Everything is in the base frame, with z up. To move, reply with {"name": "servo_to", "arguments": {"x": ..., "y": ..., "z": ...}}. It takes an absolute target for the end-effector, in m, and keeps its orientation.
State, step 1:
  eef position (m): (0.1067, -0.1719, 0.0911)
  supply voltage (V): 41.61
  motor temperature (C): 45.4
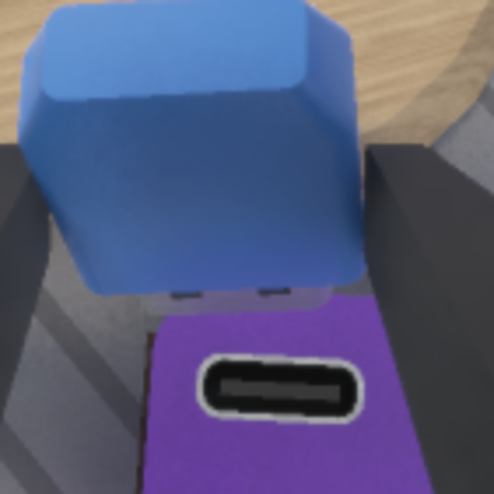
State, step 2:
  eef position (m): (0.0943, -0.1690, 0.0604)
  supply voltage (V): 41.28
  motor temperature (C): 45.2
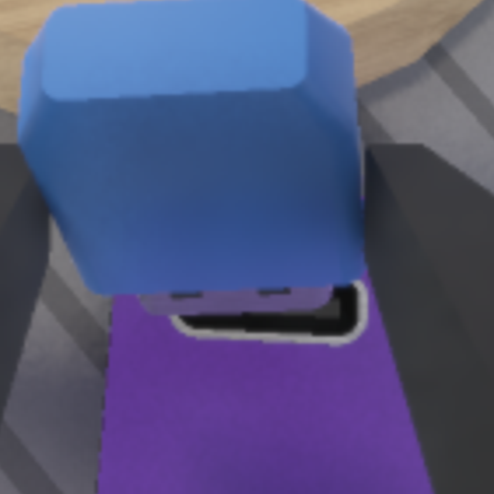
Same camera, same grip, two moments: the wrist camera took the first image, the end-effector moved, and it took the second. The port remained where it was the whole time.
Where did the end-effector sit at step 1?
(0.1067, -0.1719, 0.0911)
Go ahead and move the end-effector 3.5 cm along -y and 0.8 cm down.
{"name": "servo_to", "arguments": {"x": 0.0943, "y": -0.2040, "z": 0.0524}}
